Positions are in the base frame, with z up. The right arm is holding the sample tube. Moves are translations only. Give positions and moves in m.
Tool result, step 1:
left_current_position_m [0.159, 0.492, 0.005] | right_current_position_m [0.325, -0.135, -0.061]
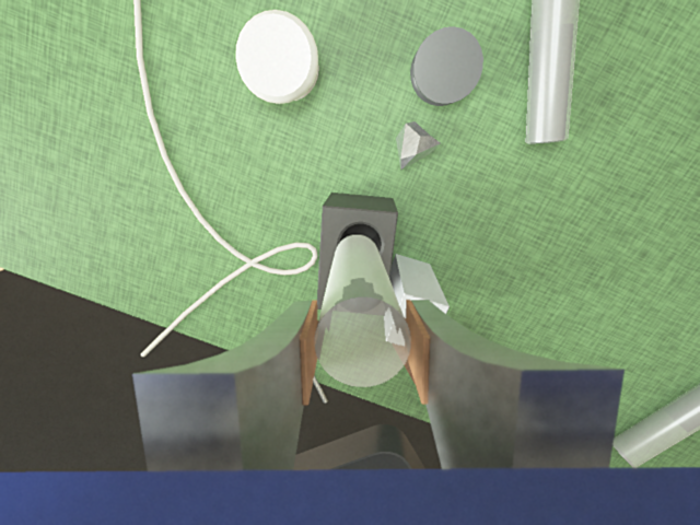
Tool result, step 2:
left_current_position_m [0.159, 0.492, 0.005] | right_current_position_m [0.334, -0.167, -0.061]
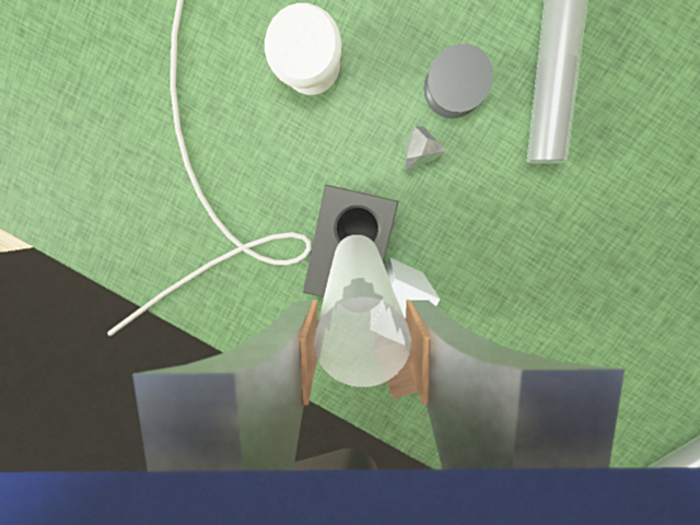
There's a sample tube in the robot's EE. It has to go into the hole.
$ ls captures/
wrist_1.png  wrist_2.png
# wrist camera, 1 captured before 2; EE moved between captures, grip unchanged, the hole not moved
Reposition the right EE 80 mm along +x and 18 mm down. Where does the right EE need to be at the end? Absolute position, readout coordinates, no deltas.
[0.414, -0.167, -0.079]
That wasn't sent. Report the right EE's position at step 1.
[0.325, -0.135, -0.061]
